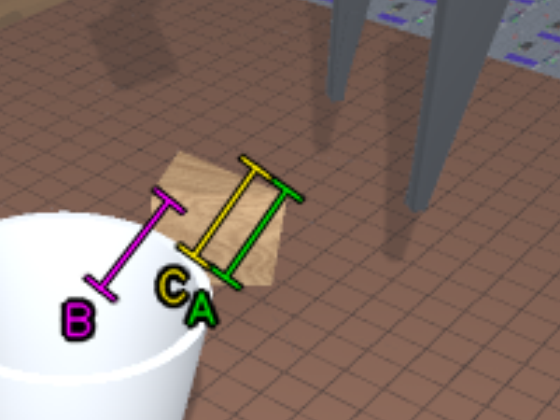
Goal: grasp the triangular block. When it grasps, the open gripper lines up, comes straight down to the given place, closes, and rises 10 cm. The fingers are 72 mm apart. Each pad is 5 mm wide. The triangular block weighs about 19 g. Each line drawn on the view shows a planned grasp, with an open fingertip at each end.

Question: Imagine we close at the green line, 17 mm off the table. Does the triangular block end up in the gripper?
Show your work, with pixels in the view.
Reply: Open fingertips: [225, 277] and [286, 189]
Way in: clear.
The fingers overlap it by 23 mm from their tips.
Width at the pads: 8 mm
Once gripped, the pads press on it about 20° from head-on.
Weight: about 19 g
Center of mass: [200, 225], 20 mm horizontally from the middle of where it's gripped
The pads can hold that.
Answer: Yes
